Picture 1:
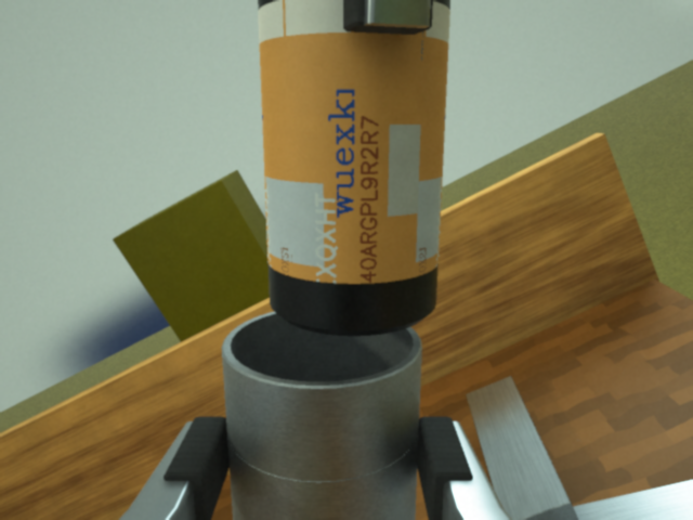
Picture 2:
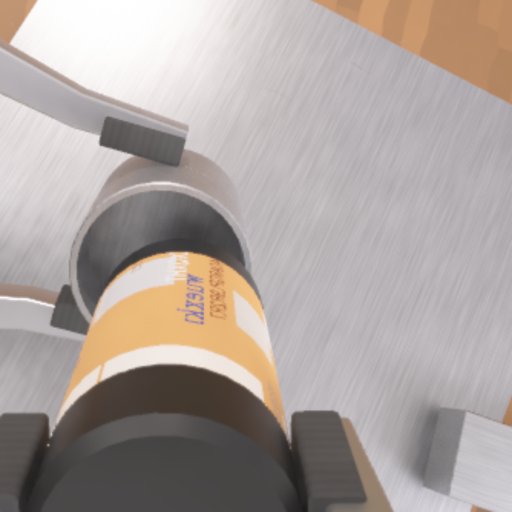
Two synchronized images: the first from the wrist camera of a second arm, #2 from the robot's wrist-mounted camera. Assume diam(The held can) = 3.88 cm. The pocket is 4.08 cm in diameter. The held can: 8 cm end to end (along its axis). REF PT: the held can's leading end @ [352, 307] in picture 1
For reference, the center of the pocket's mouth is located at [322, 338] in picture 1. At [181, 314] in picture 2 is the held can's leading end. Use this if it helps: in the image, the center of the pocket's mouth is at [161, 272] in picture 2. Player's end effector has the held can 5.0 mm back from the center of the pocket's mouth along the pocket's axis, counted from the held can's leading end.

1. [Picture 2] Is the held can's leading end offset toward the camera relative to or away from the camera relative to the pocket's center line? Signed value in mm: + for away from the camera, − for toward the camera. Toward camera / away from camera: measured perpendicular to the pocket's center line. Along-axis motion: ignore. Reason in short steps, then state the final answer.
Picture 2: leading end at [181, 314], pocket at [161, 272]
Picture 1: leading end at [352, 307], pocket at [322, 338]
Let g be the gap along the axis, d the offset away from picture 2's camera, and s the offset to the right in picture 2
s ≈ 5.8 mm
In picture 2 it looks 9.0 mm out along the axis: 0.35 g + 0.94 d - 0.04 s = 9.0
In picture 1 it looks 7.3 mm out along the axis: 0.92 g + 0.05 d + 0.39 s = 7.3
Solving: g = 5.0 mm, d = 7.9 mm
Final answer: 7.9
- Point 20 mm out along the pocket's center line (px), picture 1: [321, 252]
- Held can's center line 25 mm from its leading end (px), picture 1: [353, 201]
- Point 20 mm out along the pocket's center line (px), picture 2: [156, 304]
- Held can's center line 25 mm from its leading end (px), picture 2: [177, 363]
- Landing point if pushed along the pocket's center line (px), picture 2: [181, 306]
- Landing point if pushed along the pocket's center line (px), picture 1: [352, 326]
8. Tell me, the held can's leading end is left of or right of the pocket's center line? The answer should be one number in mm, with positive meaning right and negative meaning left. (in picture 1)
7.0
